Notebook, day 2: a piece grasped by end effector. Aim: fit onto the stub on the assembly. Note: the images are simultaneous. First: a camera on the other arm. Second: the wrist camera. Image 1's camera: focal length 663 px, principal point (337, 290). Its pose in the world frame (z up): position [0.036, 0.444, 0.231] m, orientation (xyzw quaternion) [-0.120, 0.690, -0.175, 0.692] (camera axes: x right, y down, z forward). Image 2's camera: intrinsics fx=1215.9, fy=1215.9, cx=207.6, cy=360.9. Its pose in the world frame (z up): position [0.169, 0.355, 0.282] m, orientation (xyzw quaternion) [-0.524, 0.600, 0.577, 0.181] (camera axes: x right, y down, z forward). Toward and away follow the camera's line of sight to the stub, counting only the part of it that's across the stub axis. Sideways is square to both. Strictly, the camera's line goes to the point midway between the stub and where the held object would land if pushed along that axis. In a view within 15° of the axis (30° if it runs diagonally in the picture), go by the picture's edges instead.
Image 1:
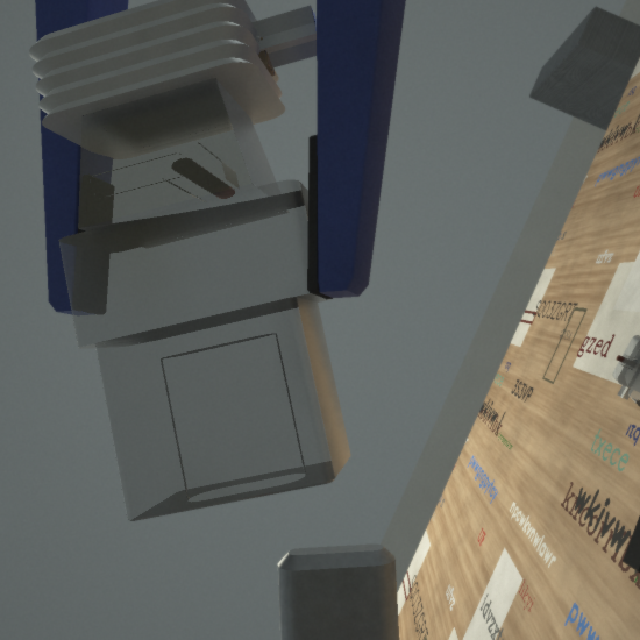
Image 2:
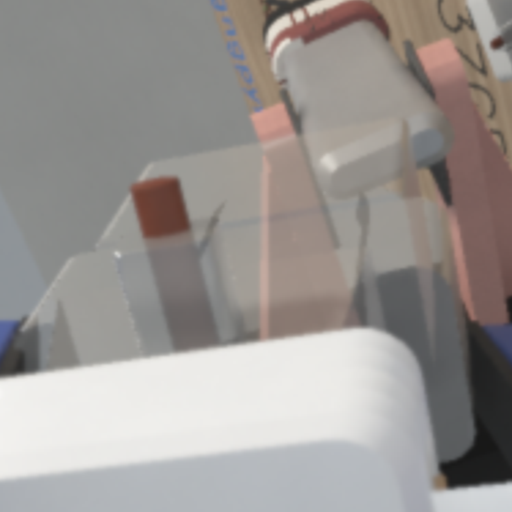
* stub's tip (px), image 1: (336, 549)
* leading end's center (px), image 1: (247, 487)
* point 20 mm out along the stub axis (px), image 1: (329, 400)
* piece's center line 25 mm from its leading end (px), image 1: (211, 309)
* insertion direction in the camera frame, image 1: [0.05, 1.00, -0.08]
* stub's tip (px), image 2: (386, 160)
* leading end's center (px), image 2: (289, 219)
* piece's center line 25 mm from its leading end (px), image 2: (260, 321)
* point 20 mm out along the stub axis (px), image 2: (415, 216)
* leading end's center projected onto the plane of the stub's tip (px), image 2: (284, 195)
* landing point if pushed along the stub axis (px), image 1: (249, 552)
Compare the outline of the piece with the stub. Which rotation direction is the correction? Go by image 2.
Counterclockwise
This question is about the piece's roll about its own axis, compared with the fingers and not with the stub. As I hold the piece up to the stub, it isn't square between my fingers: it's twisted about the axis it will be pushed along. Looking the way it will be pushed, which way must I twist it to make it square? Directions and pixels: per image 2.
Clockwise
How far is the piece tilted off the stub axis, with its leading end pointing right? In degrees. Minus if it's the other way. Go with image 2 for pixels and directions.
10
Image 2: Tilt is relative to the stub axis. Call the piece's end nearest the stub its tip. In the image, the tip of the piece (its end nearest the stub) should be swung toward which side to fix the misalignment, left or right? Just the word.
left
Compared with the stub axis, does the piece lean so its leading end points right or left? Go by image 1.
right
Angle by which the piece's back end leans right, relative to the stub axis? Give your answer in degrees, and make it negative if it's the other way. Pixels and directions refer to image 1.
-10
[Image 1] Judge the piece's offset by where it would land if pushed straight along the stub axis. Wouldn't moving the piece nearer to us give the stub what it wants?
Yes
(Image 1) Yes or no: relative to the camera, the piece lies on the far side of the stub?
Yes
